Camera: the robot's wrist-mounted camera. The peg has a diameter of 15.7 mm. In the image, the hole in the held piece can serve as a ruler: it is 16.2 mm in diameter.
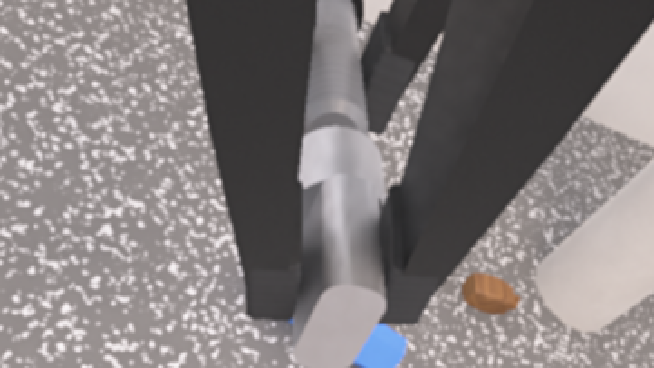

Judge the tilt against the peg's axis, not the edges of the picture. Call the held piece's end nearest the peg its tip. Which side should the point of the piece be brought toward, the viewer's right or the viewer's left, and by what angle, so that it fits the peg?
The viewer's left, 1.6°

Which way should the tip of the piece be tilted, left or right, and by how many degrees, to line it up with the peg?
Left, 1.6 degrees

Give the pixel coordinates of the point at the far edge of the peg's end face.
(334, 160)

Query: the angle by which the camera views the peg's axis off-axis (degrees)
32.0 degrees

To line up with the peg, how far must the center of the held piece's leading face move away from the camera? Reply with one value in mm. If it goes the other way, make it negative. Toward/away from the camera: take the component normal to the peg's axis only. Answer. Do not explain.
0.0

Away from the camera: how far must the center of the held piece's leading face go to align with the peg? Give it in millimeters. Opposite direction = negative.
0.0

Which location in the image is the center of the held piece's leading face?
(334, 168)

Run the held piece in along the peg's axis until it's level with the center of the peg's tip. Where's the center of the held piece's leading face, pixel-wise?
(332, 137)

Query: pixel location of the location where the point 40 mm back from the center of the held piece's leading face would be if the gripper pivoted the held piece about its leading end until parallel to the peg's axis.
(342, 303)

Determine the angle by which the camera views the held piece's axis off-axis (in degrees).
35.7 degrees

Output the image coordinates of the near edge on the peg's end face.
(331, 112)

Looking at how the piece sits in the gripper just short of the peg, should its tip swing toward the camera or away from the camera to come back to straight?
Its tip should swing 1.5° away from the camera.

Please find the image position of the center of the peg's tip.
(332, 137)
